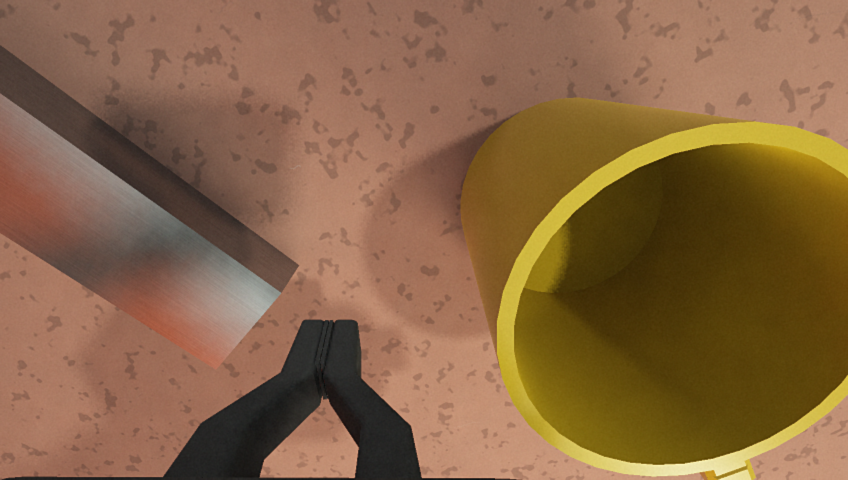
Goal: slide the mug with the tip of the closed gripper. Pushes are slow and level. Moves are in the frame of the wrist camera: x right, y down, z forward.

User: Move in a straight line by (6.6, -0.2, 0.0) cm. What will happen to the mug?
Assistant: It slides, and turns counterclockwise by about 25° (seen from above).

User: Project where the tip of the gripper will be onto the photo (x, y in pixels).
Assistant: (546, 333)

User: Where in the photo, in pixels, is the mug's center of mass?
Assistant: (605, 254)

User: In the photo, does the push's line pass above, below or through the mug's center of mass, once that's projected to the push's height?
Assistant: Below it
